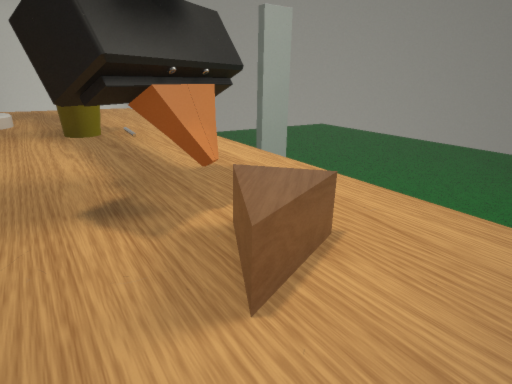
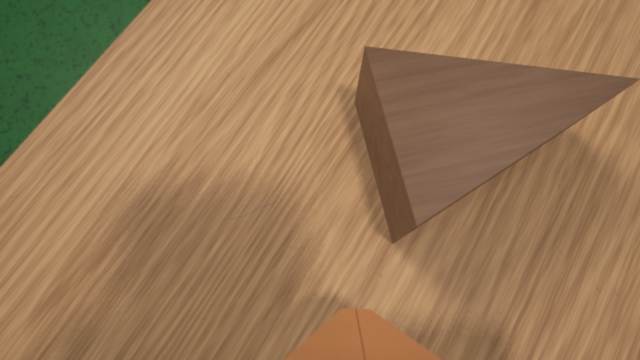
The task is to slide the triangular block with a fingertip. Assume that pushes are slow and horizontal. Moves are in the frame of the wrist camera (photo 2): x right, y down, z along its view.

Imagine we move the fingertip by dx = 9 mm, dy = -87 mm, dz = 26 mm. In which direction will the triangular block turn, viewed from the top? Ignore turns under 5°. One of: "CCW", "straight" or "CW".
CW

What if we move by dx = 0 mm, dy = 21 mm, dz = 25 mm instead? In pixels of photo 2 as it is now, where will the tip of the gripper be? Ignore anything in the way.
(348, 359)

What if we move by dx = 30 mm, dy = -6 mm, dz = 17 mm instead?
(447, 284)

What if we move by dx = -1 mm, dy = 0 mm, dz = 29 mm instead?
(345, 291)

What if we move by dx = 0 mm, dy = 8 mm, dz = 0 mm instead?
(354, 351)

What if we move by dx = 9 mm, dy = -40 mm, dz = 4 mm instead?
(384, 175)

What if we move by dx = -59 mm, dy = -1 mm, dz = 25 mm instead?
(170, 292)
